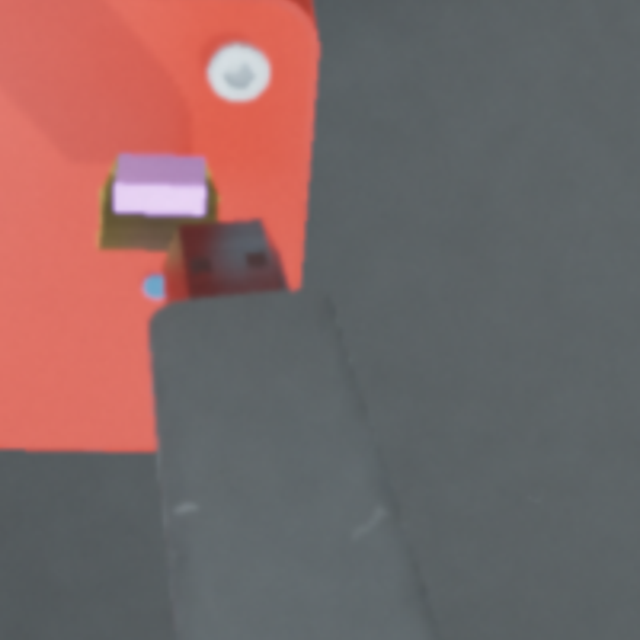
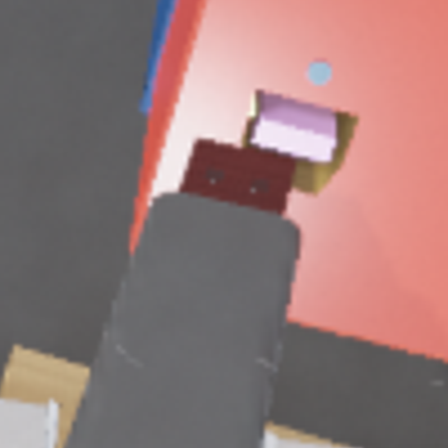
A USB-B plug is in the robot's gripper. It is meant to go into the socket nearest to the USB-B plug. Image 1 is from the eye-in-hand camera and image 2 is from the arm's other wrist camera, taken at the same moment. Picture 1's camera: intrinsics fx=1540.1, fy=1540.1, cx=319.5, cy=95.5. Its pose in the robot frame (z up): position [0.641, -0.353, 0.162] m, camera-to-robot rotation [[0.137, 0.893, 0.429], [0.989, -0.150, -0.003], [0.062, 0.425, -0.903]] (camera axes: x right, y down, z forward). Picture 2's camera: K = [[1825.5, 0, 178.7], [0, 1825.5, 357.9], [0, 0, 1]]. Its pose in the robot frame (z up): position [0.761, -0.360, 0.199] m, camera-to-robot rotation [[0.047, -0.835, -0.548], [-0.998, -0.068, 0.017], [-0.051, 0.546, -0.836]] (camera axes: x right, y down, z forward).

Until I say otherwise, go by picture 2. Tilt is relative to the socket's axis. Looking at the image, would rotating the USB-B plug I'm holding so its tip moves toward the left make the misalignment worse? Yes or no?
No
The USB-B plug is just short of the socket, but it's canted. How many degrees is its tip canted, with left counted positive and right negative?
-6°
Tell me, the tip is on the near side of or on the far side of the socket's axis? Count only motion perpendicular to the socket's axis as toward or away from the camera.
near side
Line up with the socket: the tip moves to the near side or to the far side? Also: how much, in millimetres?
0.8 mm to the far side
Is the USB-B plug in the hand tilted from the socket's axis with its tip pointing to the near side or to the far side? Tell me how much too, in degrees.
0°
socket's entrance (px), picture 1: [159, 204]
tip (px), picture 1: [221, 267]
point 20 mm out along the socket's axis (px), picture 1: [148, 365]
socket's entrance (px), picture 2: [294, 145]
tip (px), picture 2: [238, 187]
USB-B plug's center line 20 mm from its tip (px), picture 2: [201, 322]
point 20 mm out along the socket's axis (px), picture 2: [294, 268]
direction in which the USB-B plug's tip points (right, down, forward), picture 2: [0.15, -0.54, 0.83]
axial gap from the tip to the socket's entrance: 9.0 mm
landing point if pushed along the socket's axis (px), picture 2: [240, 135]
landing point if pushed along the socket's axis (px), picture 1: [221, 202]
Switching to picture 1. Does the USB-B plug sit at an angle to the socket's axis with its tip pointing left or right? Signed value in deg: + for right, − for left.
-6
